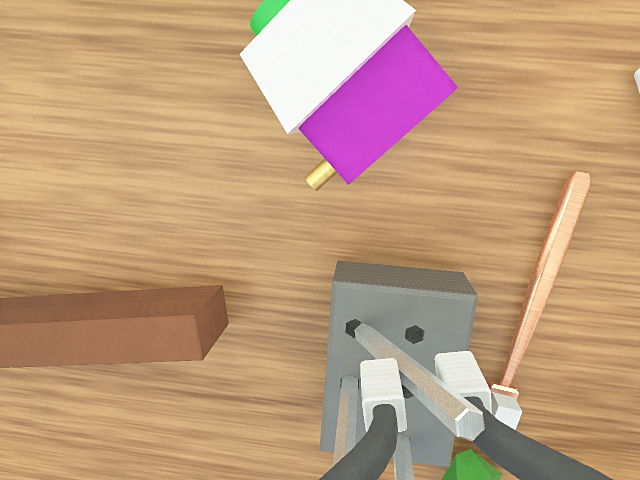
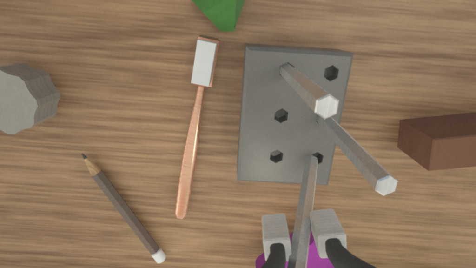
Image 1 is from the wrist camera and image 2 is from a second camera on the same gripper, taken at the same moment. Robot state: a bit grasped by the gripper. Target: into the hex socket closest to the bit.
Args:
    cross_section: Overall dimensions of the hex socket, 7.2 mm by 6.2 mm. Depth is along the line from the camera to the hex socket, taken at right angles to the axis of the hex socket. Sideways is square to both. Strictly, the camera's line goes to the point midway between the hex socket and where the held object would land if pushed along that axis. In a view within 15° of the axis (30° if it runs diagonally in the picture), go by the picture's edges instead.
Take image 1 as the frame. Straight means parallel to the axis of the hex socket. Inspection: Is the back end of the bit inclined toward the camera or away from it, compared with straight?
The back end is inclined 13° toward the camera.
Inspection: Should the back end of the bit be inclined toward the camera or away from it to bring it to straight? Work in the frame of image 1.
The back end should be inclined 13° away from the camera.
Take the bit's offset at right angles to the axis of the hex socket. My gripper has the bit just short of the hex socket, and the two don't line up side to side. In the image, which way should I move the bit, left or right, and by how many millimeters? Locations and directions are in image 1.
Left, 2.8 mm
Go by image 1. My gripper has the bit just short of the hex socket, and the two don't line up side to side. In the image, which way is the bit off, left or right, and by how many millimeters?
Right, 2.8 mm
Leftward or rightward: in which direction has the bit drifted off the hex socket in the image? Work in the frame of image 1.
Rightward
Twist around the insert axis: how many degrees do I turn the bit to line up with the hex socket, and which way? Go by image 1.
13°, clockwise
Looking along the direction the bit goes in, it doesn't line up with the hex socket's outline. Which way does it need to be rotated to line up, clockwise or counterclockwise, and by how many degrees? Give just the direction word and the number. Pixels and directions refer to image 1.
clockwise 13
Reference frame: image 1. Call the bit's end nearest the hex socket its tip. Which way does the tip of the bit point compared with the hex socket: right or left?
Left
